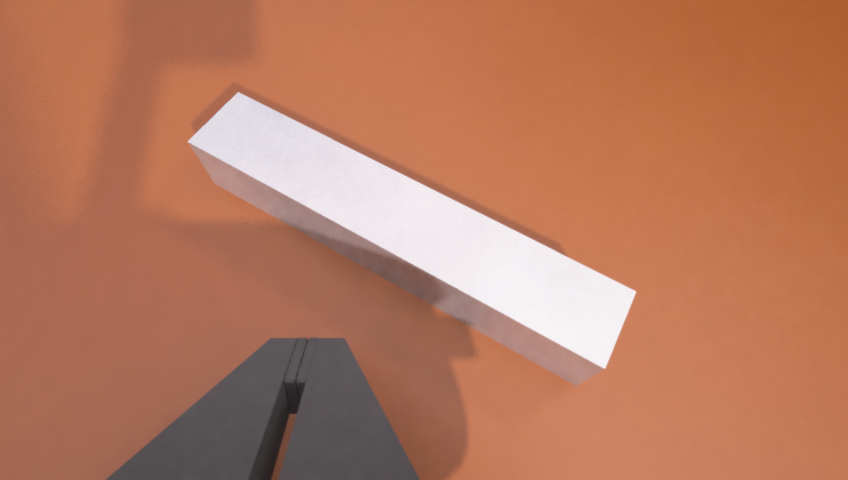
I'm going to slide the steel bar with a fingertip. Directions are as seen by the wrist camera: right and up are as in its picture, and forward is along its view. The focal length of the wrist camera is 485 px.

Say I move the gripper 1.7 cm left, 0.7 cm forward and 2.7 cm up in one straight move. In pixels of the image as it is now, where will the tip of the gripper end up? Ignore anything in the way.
[253, 243]

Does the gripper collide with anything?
No.
